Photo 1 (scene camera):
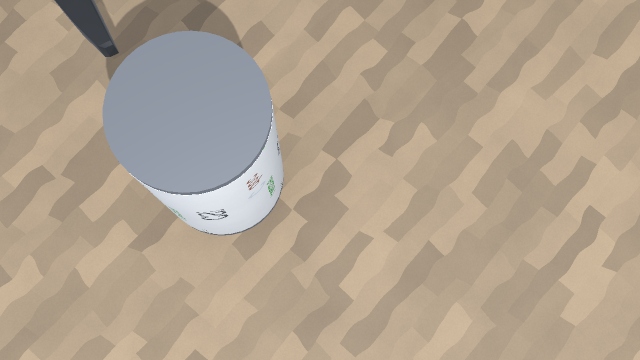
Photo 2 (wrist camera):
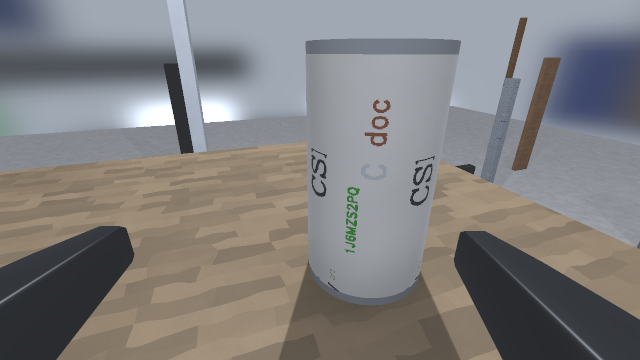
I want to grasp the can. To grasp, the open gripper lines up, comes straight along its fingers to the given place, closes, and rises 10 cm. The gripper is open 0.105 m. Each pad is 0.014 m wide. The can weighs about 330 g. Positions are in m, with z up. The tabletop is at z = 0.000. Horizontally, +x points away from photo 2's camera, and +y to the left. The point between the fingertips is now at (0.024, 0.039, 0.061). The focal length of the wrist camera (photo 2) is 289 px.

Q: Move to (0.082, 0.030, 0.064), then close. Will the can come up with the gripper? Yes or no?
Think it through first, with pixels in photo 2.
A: Open fingertips: (215, 168) and (425, 170)
Their height above the table: 0.064 m
Way in: a finger hits the can at (432, 189).
Answer: No

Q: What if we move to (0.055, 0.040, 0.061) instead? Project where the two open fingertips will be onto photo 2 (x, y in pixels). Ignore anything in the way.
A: (172, 198) and (423, 201)

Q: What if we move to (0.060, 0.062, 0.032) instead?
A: (142, 246) and (363, 250)
